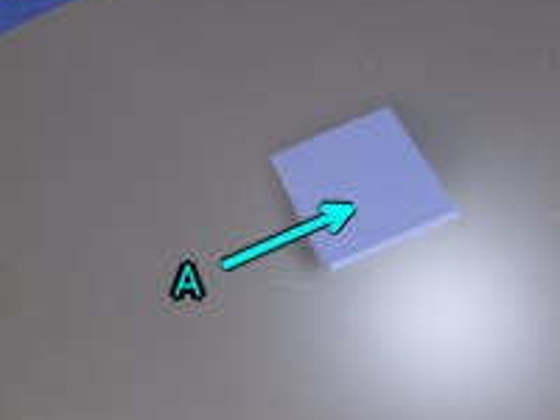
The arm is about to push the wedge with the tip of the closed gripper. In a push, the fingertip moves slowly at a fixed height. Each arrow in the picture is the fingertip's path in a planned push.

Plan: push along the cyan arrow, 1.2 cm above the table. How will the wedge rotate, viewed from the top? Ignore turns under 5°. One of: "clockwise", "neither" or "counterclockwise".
neither

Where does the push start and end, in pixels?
From (225, 264) to (348, 208)
